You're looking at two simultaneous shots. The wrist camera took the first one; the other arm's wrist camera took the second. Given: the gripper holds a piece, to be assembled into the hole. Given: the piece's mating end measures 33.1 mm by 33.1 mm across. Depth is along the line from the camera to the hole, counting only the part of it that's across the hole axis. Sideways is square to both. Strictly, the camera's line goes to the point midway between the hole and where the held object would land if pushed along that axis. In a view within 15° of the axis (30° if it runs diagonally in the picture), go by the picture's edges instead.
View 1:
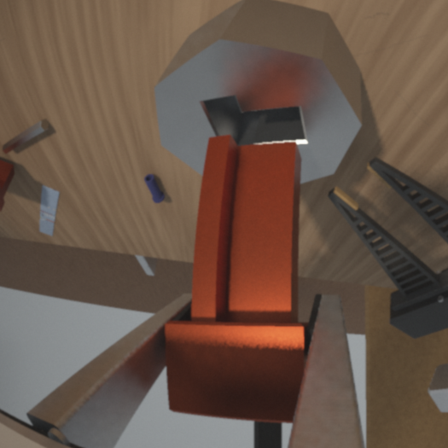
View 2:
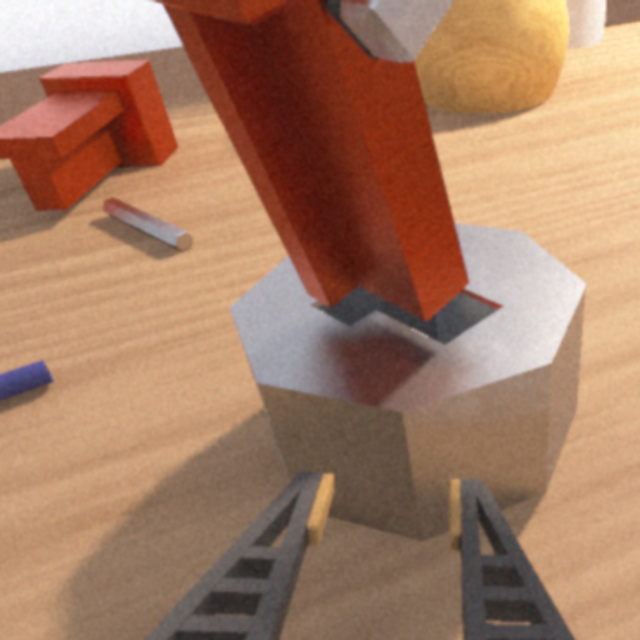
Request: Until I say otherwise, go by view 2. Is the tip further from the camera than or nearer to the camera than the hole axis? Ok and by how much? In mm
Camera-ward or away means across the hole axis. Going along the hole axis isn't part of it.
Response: nearer, 4.5 mm
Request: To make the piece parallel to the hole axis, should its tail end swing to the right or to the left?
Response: right
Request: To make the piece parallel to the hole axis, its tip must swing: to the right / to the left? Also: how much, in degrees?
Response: left, 9 degrees
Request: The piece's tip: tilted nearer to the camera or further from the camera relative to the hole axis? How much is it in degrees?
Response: further, 9 degrees
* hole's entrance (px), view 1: [258, 129]
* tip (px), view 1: [260, 153]
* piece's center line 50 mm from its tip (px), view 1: [252, 271]
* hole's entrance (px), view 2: [418, 298]
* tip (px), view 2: [400, 278]
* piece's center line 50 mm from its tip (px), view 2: [325, 67]
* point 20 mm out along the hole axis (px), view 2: [409, 224]
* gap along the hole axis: 8.7 mm
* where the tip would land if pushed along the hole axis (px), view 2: [404, 309]
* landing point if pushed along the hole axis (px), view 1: [263, 138]
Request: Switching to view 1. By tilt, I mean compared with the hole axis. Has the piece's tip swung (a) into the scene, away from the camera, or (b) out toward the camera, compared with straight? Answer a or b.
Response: b
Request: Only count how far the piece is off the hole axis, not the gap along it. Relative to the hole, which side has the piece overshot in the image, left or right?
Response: Right
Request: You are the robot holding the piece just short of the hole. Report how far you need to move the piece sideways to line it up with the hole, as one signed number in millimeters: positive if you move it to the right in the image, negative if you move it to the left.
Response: -3.1 mm
